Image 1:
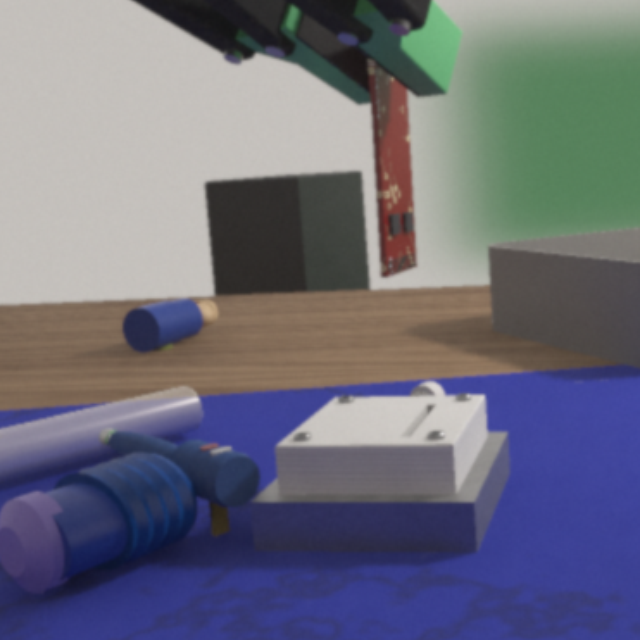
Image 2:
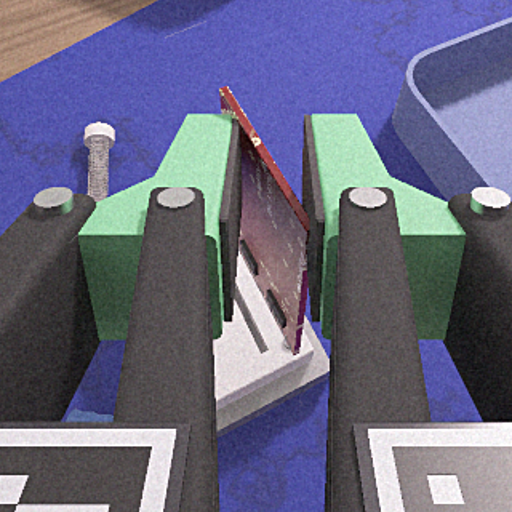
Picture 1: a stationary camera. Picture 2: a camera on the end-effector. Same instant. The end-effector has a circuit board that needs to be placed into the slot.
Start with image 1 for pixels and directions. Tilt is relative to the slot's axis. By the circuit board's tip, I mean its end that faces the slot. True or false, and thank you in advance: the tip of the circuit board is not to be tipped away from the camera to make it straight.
False

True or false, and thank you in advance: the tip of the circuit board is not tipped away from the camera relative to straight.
True

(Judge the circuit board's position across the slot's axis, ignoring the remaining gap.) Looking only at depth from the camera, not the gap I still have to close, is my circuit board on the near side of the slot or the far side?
It's on the near side.

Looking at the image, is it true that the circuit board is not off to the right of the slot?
Yes
